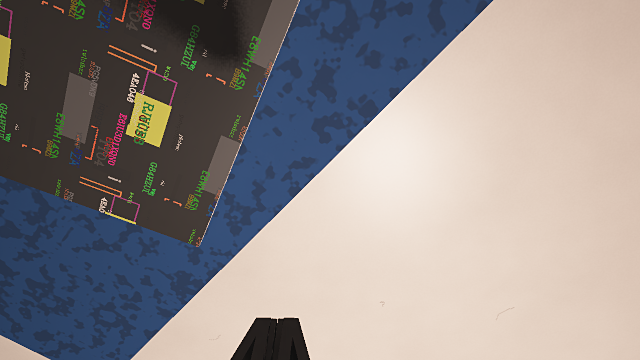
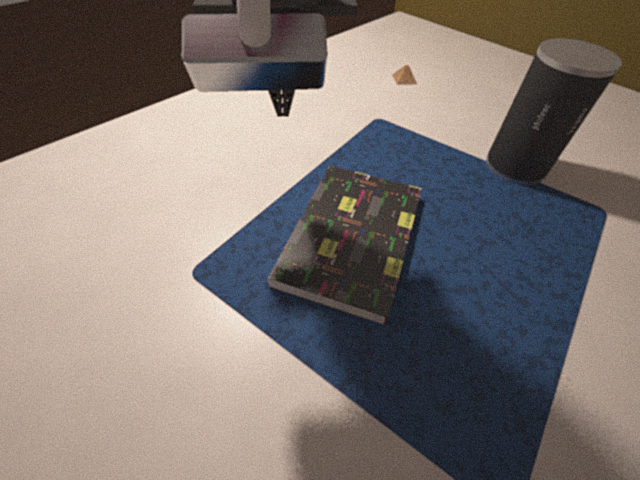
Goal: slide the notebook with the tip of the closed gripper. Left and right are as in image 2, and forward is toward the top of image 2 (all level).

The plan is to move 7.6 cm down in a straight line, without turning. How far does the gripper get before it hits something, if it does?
All the way
